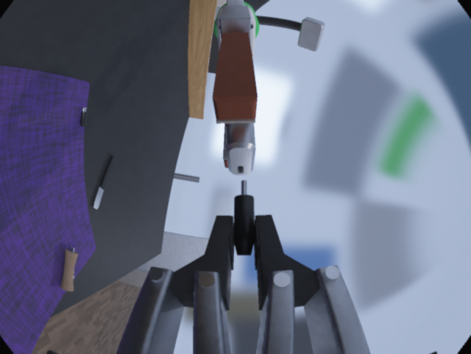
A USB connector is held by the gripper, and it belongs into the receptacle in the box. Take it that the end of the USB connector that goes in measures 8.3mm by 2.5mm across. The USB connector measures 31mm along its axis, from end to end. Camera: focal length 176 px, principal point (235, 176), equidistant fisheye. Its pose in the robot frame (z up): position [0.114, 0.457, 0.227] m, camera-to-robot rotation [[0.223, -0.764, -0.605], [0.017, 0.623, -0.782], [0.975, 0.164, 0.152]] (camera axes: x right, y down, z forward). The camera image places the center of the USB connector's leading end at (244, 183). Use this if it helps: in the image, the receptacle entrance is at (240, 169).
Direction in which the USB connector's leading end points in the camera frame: [0.01, -0.92, 0.39]
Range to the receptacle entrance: 9.1 cm
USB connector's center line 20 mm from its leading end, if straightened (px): (244, 228)
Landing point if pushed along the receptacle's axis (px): (243, 162)
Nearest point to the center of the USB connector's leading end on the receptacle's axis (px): (240, 189)
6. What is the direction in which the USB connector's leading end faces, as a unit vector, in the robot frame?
[0.47, -0.88, -0.08]
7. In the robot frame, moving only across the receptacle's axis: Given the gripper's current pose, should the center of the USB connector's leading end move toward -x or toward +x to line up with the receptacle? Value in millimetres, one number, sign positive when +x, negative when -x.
-7
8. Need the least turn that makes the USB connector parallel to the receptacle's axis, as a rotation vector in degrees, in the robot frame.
[0, 0, 0]
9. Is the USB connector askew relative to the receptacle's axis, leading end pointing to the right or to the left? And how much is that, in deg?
0 deg
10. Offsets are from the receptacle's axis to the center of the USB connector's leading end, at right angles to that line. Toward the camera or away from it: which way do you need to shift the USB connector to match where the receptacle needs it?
Away
